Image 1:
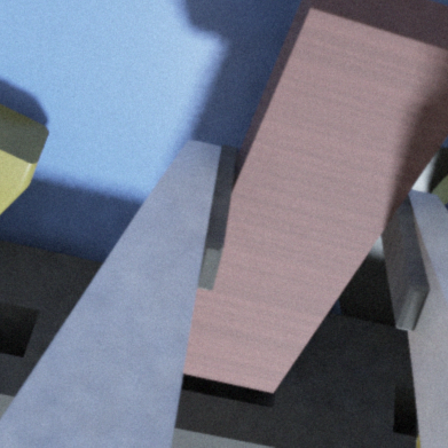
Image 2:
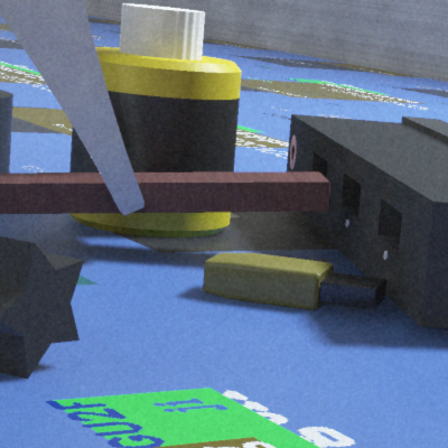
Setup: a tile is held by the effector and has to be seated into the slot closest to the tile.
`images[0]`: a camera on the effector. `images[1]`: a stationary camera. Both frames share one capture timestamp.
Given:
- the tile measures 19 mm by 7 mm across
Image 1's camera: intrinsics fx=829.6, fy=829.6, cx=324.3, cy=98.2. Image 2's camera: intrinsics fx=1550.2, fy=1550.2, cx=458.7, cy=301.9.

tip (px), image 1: (219, 360)
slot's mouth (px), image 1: (218, 372)
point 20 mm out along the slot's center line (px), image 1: (240, 324)
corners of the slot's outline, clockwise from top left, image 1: (164, 336), (279, 360), (273, 408), (153, 384)
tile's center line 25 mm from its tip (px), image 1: (260, 283)
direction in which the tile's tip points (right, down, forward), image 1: [-0.32, 0.65, 0.68]
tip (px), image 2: (324, 191)
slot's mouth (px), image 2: (350, 195)
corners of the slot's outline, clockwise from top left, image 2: (344, 172), (361, 184), (358, 219), (341, 205)
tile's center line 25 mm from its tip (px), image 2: (220, 191)
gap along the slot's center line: 7 mm
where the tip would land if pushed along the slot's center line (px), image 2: (351, 192)
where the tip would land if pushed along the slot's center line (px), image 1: (212, 375)
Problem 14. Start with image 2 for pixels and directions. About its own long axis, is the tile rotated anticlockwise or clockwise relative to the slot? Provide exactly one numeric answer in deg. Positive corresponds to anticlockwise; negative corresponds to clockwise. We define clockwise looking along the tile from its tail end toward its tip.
0.6
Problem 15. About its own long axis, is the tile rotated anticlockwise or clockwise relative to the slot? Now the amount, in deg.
anticlockwise, 0.6°
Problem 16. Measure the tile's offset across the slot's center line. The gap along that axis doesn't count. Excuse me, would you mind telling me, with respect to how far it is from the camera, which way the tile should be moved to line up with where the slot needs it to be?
Farther from the camera
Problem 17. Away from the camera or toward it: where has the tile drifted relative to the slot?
Toward it
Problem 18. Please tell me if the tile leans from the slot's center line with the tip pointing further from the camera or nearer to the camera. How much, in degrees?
nearer, 3.8°
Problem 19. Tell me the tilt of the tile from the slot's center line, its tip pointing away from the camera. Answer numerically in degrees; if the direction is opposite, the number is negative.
-3.8
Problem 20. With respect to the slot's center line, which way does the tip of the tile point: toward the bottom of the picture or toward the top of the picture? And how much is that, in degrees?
up, 4.3°
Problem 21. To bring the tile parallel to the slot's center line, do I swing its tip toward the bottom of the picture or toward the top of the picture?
down
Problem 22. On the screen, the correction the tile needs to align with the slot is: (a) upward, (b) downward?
(b) downward
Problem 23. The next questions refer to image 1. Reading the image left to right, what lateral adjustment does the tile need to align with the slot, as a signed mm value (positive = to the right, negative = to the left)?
+1 mm
